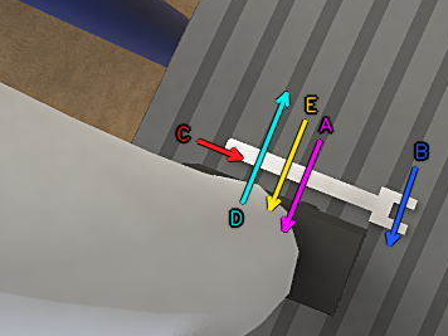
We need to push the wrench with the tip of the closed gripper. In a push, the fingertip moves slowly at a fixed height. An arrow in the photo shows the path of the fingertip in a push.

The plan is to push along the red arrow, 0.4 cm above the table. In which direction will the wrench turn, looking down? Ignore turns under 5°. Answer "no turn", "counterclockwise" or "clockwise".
no turn
